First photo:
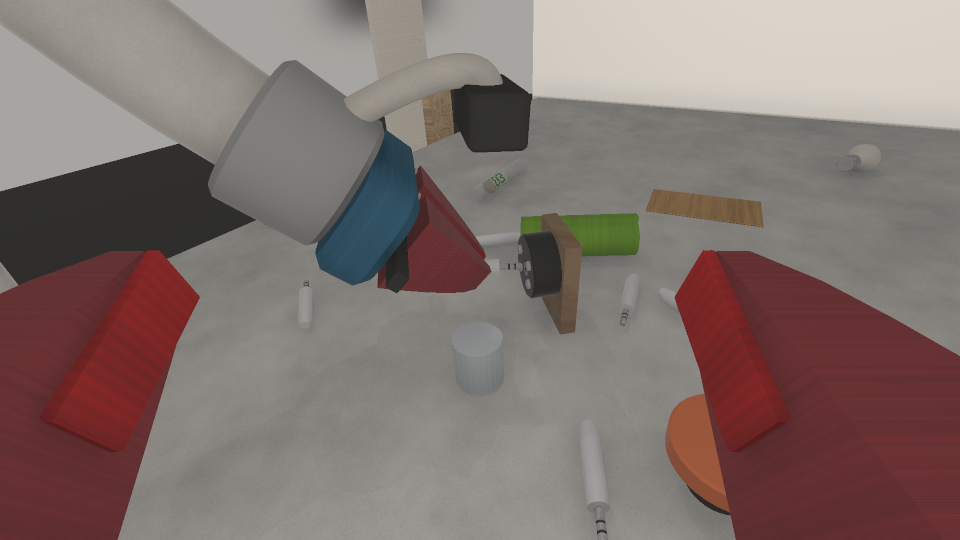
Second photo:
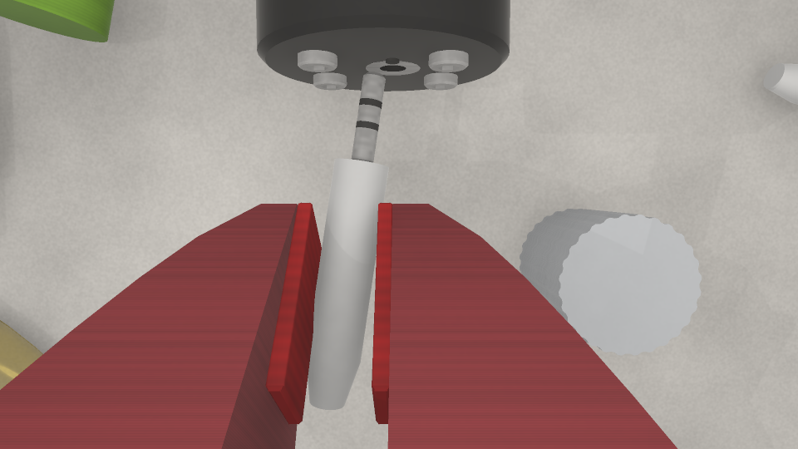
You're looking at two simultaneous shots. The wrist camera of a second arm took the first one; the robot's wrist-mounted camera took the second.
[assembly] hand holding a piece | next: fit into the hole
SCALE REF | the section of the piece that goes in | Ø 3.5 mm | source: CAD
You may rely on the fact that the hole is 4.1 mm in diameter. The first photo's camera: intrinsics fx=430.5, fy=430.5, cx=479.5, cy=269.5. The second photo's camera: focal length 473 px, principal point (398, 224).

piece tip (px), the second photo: (374, 74)
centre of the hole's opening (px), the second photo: (392, 68)
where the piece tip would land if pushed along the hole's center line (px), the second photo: (374, 68)
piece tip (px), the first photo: (522, 266)
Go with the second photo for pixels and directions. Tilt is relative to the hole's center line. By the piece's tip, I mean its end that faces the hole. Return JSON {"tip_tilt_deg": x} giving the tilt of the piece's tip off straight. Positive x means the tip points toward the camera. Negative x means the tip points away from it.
{"tip_tilt_deg": -3.0}
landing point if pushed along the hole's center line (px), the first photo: (524, 266)
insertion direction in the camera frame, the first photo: [0.98, -0.14, 0.11]
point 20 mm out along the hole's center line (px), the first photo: (491, 273)
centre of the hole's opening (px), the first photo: (525, 268)
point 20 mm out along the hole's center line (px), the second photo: (393, 197)
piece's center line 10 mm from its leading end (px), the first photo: (505, 266)
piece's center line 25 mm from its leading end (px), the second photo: (351, 233)
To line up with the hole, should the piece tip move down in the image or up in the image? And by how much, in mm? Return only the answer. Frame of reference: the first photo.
1.5 mm down
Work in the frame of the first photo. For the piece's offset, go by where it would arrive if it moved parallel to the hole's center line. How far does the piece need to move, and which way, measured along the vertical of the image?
1.5 mm toward the bottom
